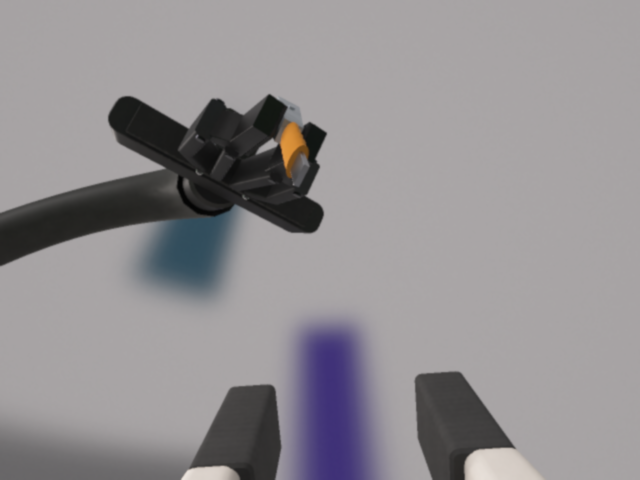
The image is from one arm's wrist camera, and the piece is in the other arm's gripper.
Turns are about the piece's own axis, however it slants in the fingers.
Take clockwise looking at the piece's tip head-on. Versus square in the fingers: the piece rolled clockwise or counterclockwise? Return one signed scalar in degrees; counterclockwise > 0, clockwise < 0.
7
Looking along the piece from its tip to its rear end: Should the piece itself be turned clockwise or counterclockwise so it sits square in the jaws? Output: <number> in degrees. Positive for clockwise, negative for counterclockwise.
7
